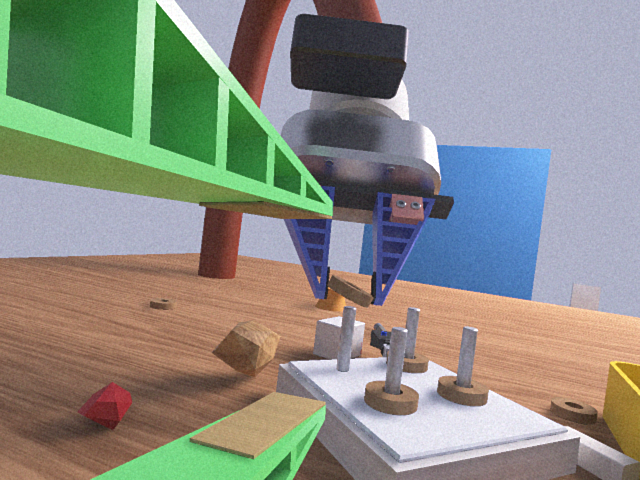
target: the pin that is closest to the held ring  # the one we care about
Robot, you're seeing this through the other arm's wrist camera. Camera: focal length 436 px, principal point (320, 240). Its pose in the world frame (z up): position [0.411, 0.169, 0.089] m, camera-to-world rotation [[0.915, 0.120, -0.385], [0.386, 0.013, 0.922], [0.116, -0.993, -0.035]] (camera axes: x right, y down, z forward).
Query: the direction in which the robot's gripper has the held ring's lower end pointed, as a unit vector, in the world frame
[-0.34, -0.16, -0.93]

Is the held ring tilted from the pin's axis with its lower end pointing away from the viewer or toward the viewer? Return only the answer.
Toward

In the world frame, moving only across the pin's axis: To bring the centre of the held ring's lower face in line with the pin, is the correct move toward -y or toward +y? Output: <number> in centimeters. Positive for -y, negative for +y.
-0.91

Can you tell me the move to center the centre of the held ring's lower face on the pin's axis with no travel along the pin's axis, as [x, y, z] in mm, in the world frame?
[-0.9, 9.1, 0.0]

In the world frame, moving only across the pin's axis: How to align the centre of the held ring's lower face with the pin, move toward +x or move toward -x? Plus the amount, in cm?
-x, 0.09 cm

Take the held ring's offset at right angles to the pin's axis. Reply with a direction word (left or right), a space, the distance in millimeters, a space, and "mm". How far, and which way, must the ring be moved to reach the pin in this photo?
right 1.9 mm

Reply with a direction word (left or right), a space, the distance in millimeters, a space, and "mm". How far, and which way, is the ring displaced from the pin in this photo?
left 1.9 mm

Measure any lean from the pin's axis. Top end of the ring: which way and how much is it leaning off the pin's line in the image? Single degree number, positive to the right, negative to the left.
22°

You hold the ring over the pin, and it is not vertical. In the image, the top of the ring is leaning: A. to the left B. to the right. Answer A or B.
B

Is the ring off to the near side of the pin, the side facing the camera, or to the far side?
near

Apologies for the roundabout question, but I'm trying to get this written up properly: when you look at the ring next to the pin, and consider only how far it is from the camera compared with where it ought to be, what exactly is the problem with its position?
It's too close to the camera

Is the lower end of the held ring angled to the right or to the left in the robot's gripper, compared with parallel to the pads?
Left
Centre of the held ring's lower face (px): (347, 296)
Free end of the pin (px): (350, 307)
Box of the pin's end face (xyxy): [344, 305, 355, 308]
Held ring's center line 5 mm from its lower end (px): (352, 287)
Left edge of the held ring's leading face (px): (326, 285)
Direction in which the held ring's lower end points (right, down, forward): [-0.48, 0.88, 0.02]
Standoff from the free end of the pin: 0.65 cm
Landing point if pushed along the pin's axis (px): (345, 309)
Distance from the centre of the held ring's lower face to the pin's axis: 0.91 cm
